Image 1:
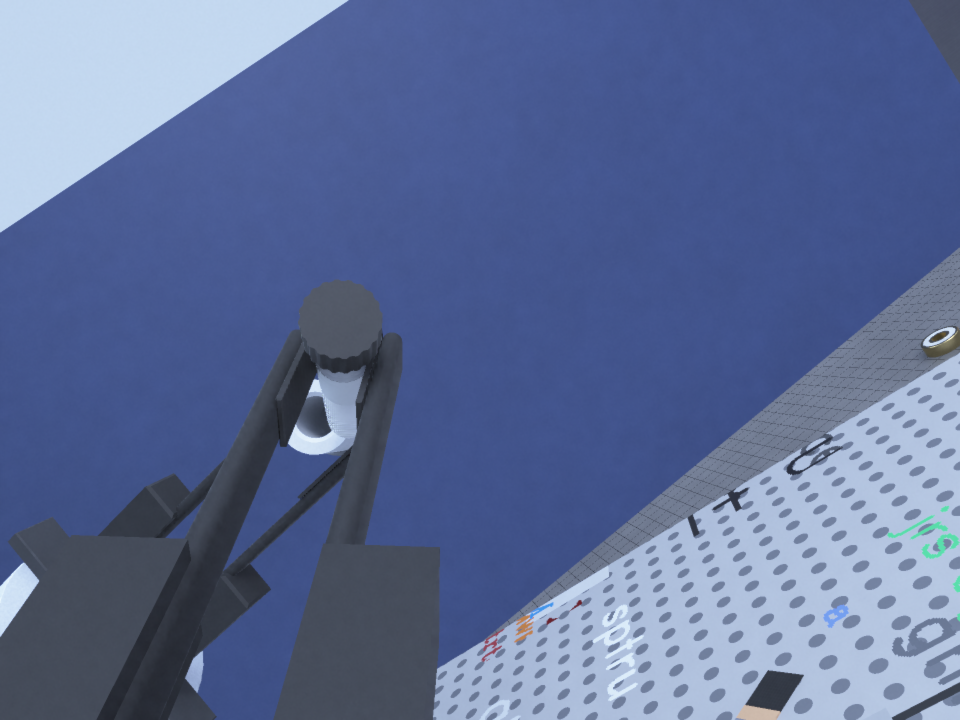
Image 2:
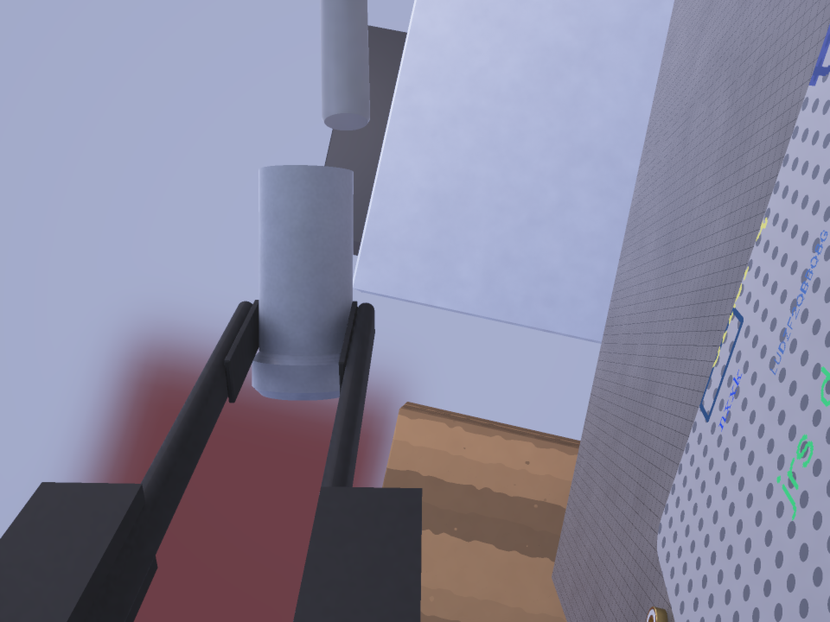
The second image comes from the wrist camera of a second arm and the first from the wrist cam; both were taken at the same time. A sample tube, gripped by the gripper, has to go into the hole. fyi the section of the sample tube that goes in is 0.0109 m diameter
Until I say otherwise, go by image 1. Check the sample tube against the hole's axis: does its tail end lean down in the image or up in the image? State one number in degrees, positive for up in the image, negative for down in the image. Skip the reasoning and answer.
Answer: 10
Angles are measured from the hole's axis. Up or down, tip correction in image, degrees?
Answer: Up 10°
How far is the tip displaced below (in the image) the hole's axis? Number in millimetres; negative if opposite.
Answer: 0
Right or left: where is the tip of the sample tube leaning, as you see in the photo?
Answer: left
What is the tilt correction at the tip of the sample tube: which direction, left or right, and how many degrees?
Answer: Right, 7°
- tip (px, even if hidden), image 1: [349, 417]
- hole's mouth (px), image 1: [315, 417]
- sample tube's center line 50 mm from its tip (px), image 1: [345, 370]
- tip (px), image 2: [346, 122]
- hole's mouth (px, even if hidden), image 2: [306, 171]
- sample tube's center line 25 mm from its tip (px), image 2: [344, 19]
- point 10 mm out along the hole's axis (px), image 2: [306, 124]
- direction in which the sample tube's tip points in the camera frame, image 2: [0.03, 0.99, -0.15]
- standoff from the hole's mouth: 12 mm
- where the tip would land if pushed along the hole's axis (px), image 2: [345, 175]
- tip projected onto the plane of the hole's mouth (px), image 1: [356, 418]
